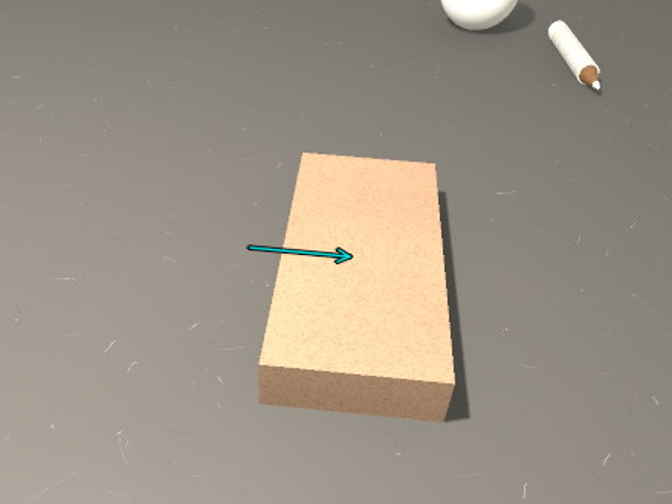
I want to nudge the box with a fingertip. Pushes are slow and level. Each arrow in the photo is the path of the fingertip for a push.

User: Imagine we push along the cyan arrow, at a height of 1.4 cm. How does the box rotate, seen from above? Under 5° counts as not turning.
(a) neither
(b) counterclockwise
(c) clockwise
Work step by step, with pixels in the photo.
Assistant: The push goes from [249, 247] to [349, 256].
In the photo, it goes mostly right.
The center of mass is at [361, 264]. Projected to the push's height, it's at [361, 258].
The push's line passes through the center of mass.
Pushing right, through the center of mass, slides it with almost no turn.
Answer: a
